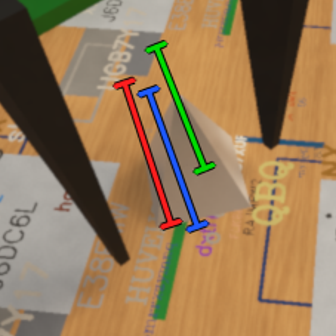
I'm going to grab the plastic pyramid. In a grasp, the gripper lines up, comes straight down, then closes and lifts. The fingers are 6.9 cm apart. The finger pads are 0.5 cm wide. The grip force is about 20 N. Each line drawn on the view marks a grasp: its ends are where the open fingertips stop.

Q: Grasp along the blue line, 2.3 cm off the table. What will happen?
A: It's held firmly, and lifts cleanly.
